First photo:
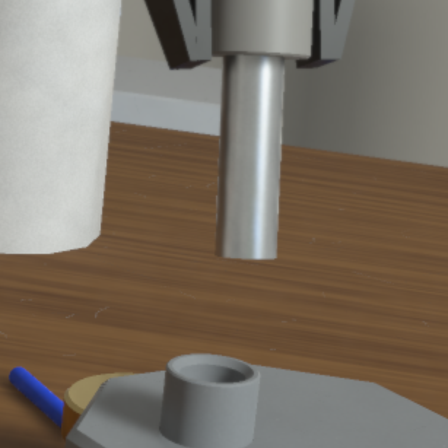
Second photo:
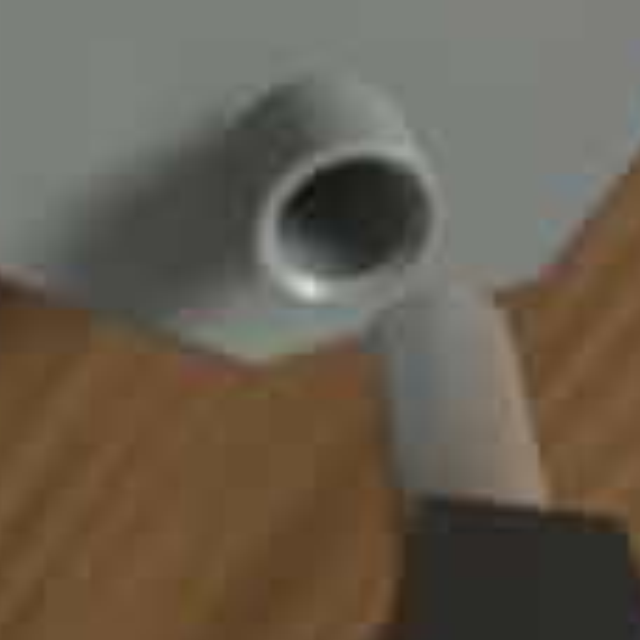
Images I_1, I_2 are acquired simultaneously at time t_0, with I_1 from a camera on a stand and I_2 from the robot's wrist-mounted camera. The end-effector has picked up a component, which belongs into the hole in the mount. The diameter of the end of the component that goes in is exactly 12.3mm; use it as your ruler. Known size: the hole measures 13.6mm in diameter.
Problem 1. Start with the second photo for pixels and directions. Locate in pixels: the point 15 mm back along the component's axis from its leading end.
[457, 460]
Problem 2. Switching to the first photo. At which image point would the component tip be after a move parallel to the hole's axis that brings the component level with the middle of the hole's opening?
[232, 370]
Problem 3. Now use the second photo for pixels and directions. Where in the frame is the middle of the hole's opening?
[347, 230]
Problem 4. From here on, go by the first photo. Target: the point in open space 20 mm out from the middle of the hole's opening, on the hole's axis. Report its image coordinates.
[223, 273]
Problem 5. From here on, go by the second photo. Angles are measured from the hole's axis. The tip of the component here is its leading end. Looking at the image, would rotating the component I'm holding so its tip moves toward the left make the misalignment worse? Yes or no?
No
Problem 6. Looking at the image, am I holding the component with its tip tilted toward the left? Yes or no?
No
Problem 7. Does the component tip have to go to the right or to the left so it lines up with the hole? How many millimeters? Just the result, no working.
left, 2.7 mm
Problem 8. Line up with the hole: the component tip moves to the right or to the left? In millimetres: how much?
left, 2.7 mm
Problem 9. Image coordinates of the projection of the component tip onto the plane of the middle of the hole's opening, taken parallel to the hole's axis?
[363, 196]
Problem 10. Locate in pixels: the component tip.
[437, 345]
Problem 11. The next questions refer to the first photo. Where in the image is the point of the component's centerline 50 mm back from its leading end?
[255, 1]
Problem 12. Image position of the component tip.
[245, 256]
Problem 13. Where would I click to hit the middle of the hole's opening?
[213, 368]
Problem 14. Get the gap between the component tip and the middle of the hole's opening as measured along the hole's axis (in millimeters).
23.9 mm
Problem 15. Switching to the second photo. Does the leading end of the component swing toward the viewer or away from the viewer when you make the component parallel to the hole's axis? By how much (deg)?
toward, 5.9 degrees
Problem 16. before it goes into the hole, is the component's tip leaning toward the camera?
no
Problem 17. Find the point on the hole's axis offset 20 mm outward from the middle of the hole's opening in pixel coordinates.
[407, 355]
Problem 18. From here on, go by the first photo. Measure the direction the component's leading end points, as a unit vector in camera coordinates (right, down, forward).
[-0.04, 1.00, 0.07]
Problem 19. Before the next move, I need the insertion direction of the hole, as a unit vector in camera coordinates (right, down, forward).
[-0.10, 0.96, 0.27]
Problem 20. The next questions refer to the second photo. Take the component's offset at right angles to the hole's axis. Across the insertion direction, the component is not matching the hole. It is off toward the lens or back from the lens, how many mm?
Toward the lens, 2.8 mm.
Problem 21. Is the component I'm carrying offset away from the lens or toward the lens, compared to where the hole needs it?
It's offset toward the lens.
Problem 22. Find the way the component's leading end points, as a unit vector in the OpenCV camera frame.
[-0.17, -0.70, 0.70]
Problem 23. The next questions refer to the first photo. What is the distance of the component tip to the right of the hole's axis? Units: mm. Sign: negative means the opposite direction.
3.9
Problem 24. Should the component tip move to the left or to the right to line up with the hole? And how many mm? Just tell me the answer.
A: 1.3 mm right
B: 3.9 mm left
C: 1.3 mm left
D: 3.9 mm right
B
